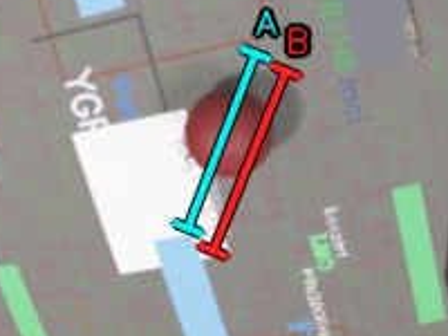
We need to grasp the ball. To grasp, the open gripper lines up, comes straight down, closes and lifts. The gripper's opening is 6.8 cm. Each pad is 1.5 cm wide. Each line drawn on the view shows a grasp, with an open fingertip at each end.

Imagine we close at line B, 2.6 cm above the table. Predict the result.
It slips out of the fingers as they lift.
